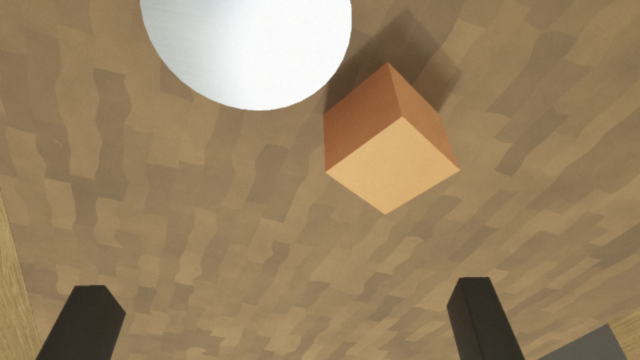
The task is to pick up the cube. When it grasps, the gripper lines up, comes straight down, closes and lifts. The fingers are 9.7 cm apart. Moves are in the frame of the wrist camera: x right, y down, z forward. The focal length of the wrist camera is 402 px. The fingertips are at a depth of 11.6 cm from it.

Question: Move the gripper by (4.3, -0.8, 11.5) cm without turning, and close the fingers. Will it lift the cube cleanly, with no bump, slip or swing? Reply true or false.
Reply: false
